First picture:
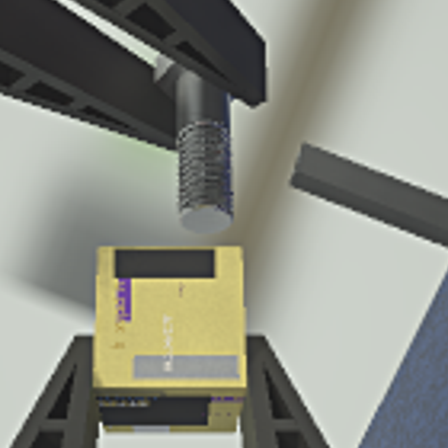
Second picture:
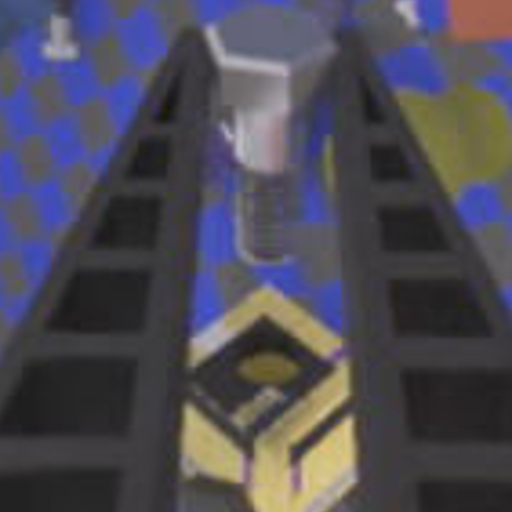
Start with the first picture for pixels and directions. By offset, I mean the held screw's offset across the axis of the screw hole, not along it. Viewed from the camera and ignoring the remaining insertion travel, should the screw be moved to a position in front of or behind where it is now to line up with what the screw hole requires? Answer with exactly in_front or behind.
in_front

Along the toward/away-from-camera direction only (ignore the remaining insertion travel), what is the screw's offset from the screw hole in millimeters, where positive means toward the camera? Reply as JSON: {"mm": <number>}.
{"mm": -7.2}

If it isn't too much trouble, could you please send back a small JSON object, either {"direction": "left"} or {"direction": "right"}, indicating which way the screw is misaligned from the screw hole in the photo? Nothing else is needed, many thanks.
{"direction": "right"}
